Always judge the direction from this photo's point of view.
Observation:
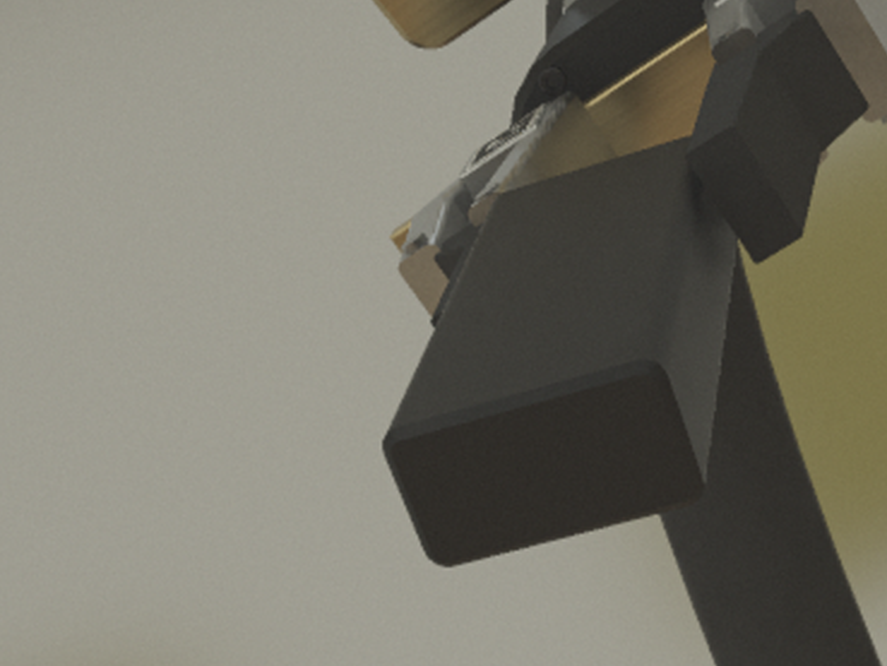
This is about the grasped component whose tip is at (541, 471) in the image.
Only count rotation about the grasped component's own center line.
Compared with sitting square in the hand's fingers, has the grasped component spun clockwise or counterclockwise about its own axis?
Clockwise
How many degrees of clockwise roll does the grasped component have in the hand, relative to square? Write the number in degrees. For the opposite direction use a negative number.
16.0
